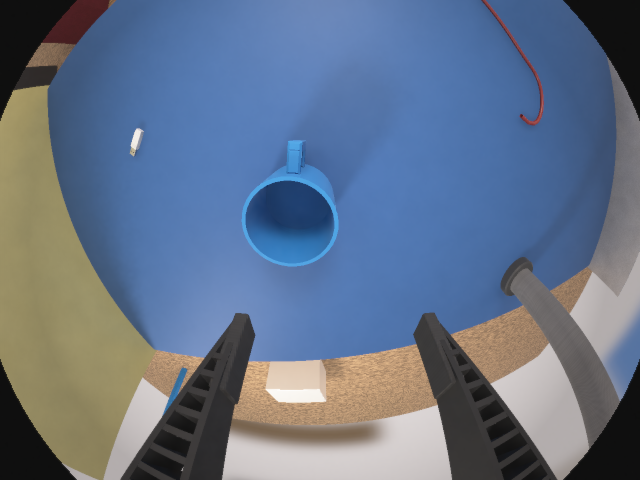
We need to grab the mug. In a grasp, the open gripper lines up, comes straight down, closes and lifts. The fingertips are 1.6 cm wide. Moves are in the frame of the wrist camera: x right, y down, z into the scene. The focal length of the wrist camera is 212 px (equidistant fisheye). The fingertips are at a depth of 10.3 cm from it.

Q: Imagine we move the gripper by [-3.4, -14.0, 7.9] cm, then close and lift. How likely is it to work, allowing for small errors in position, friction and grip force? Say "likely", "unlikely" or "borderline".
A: likely

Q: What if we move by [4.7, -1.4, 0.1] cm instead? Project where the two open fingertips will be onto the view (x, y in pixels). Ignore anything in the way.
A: [341, 301] and [480, 292]

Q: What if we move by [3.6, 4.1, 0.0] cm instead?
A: [319, 388] and [454, 371]

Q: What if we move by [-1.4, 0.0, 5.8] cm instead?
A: [257, 296] and [370, 299]

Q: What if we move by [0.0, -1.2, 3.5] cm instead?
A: [266, 288] and [397, 289]

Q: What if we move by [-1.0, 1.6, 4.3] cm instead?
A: [258, 322] and [378, 324]

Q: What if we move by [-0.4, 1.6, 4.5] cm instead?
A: [266, 321] and [385, 322]

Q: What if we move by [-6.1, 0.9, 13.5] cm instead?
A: [239, 285] and [313, 288]

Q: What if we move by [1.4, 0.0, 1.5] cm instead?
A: [283, 316] and [426, 313]
